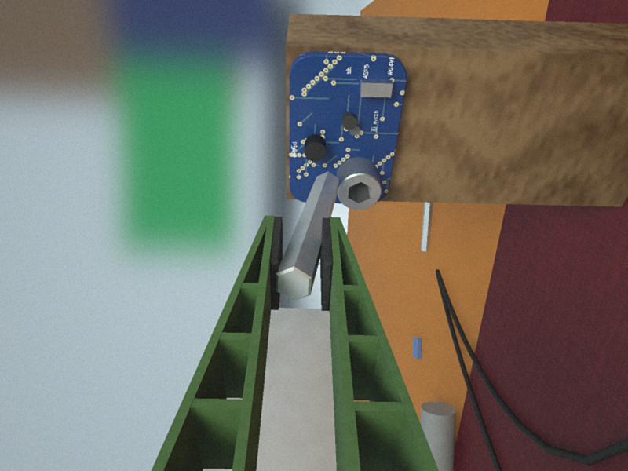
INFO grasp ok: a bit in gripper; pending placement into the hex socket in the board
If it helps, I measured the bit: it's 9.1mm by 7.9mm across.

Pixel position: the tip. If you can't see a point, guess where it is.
(327, 183)
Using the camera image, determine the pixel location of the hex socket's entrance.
(359, 192)
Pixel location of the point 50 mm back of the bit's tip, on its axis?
(306, 246)
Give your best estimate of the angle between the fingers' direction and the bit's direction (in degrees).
13 degrees
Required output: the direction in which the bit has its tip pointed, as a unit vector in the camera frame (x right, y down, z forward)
[0.15, -0.42, 0.89]
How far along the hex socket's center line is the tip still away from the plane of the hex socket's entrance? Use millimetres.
2.5 mm
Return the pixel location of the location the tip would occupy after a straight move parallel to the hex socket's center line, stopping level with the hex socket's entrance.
(327, 179)
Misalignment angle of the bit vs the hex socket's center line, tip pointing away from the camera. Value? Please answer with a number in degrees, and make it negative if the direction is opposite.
15
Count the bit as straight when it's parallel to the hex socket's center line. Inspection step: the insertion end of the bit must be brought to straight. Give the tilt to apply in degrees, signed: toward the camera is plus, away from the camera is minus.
15°
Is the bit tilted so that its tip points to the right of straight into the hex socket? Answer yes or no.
yes
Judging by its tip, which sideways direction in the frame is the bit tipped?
Right
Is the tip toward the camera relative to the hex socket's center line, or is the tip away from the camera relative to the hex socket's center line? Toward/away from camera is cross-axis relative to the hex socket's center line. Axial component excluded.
toward
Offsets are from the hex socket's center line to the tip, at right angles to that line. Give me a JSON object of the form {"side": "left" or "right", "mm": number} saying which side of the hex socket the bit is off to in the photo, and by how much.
{"side": "left", "mm": 11.1}
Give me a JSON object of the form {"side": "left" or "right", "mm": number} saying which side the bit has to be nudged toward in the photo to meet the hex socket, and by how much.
{"side": "right", "mm": 11.1}
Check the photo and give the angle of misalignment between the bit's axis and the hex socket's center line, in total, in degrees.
16 degrees
